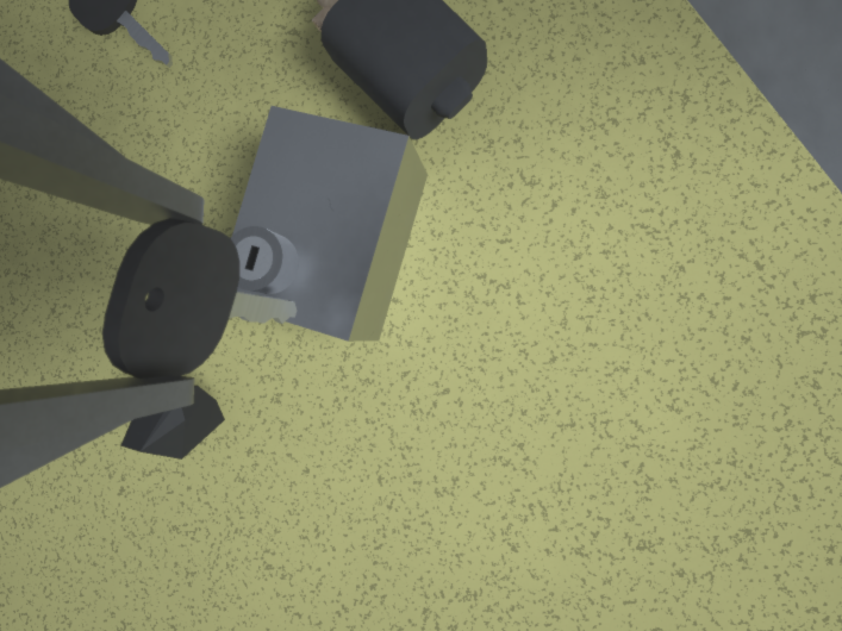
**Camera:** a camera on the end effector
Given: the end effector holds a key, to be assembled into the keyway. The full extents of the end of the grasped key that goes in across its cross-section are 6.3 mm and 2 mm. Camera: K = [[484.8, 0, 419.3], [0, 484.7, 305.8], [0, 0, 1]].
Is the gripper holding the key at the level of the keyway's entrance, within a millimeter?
yes

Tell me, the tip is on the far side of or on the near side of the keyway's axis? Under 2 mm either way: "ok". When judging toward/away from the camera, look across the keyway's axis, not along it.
near side
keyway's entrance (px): x=252, y=258
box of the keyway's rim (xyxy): [244, 245, 260, 271]

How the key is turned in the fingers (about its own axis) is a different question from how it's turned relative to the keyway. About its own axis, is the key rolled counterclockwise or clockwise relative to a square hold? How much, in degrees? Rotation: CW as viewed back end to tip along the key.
15° clockwise

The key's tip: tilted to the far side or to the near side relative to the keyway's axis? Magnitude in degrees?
0°
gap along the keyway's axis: 0.4 mm
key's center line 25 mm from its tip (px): x=242, y=307
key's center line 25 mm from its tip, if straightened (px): x=243, y=306
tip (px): x=292, y=312
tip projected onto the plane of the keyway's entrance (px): x=293, y=312
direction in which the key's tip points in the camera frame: [0.18, 0.06, 0.98]
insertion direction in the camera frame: [0.18, 0.07, 0.98]
